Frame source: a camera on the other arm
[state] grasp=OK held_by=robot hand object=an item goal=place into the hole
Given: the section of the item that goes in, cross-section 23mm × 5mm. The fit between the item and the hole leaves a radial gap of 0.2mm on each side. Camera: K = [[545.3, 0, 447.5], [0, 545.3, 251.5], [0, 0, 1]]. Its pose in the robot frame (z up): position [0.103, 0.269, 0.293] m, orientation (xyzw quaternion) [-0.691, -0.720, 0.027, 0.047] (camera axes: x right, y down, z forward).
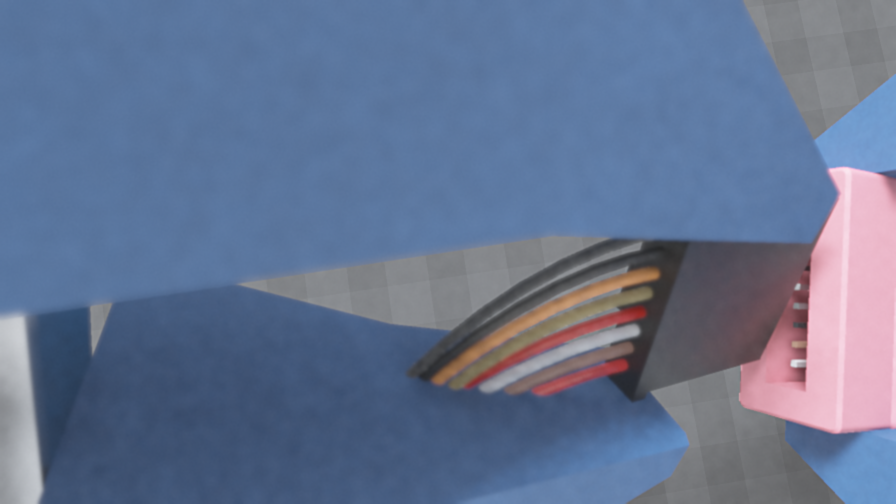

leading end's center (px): [779, 274]
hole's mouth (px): [788, 295]
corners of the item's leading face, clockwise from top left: [800, 180], [841, 197], [761, 359], [730, 336]
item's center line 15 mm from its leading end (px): [690, 292]
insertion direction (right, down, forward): [0.92, 0.08, 0.37]
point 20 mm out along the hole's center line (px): [669, 287]
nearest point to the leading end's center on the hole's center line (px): [766, 294]
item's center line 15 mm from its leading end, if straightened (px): [687, 266]
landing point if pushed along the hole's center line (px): [802, 276]
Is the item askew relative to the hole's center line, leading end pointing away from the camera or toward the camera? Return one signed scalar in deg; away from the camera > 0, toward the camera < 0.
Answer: 2
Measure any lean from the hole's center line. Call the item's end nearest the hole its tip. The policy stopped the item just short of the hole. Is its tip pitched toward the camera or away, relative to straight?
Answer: Its tip is pitched away from the camera.
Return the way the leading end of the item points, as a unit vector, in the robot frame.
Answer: [-0.20, 0.91, -0.35]
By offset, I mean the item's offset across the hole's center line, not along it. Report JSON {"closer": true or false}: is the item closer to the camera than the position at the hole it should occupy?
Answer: {"closer": true}
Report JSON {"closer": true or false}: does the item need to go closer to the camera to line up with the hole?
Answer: {"closer": false}
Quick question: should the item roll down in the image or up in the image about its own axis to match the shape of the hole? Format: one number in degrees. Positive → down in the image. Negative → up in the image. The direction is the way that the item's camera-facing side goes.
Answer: -30
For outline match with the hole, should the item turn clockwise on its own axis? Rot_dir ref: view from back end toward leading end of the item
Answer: no
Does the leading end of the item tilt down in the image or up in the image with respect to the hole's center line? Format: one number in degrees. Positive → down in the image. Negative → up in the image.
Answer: -11
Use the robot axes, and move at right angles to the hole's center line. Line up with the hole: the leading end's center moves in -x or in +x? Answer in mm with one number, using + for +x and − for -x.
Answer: 2
